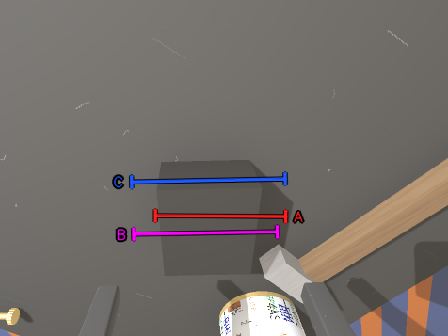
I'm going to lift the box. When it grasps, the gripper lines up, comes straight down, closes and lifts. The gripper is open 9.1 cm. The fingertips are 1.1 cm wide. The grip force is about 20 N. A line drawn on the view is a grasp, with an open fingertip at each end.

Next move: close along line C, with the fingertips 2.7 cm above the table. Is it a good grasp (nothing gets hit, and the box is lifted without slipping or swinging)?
Yes.
